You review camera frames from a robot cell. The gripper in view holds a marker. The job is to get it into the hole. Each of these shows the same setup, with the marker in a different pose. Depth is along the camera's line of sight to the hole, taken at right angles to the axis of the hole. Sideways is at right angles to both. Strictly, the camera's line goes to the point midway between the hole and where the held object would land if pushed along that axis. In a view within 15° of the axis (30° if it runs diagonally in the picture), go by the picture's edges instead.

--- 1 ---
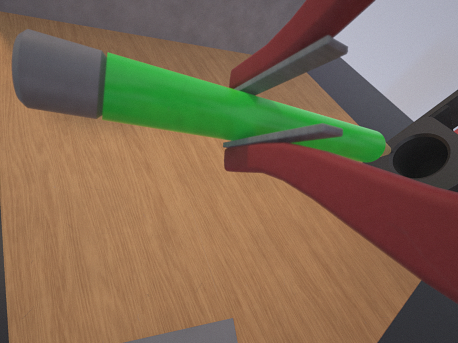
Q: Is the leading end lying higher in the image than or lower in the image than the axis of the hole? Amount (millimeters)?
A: lower, 5.1 mm

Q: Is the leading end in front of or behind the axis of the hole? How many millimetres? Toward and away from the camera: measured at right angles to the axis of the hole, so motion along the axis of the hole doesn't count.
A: behind, 2.5 mm

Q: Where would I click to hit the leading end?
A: (391, 151)

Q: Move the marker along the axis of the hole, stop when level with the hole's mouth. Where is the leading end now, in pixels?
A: (403, 160)

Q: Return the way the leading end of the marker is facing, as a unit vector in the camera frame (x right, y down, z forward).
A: [0.86, 0.07, 0.50]

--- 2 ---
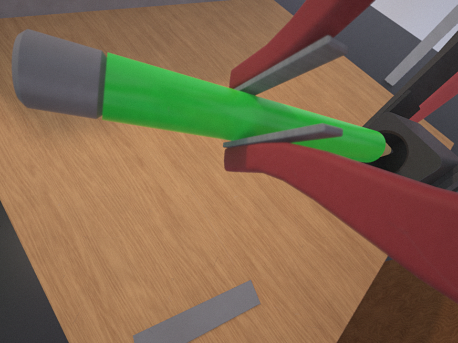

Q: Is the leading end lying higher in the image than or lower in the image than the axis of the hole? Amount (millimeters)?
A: higher, 2.2 mm

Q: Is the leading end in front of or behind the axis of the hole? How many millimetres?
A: in front, 5.3 mm

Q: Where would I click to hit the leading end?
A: (391, 151)

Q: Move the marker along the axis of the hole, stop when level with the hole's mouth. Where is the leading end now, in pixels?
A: (393, 152)

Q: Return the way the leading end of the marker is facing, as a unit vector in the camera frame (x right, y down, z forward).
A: [0.86, 0.07, 0.50]

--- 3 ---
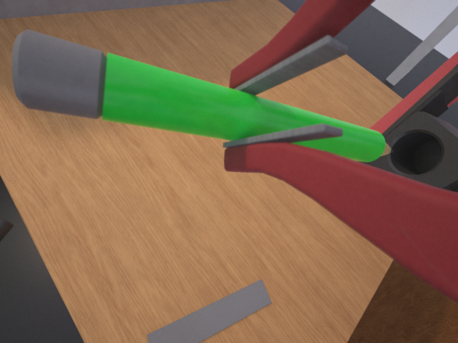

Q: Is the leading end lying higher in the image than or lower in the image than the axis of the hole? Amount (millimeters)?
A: lower, 1.4 mm

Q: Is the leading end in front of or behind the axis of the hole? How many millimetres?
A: behind, 1.7 mm

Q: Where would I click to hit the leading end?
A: (391, 151)

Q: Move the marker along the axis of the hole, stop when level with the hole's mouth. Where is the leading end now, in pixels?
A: (408, 155)

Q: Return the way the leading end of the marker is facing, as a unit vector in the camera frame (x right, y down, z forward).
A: [0.86, 0.07, 0.50]

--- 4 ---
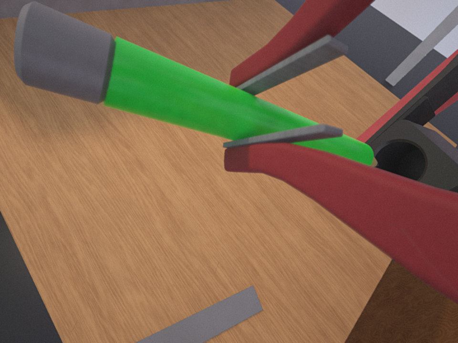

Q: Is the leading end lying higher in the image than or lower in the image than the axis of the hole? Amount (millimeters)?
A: lower, 1.6 mm

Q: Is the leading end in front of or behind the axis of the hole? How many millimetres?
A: behind, 7.3 mm

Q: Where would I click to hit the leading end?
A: (377, 164)

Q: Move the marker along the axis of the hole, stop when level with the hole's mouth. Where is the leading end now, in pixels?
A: (378, 164)

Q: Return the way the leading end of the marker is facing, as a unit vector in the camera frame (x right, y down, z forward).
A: [0.82, 0.14, 0.56]

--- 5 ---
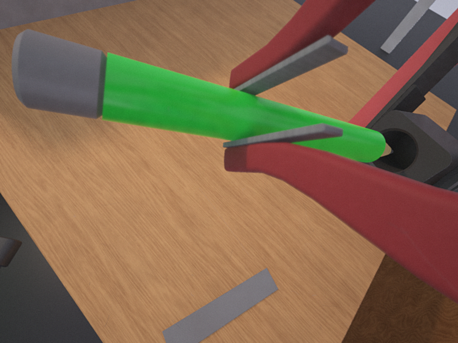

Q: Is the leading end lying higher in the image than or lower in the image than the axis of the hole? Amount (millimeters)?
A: 0.0 mm

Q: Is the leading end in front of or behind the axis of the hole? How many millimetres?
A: in front, 5.0 mm

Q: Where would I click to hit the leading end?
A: (391, 151)

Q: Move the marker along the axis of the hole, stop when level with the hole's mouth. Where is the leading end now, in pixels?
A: (401, 151)

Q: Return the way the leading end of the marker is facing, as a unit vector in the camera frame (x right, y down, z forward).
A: [0.86, 0.07, 0.50]
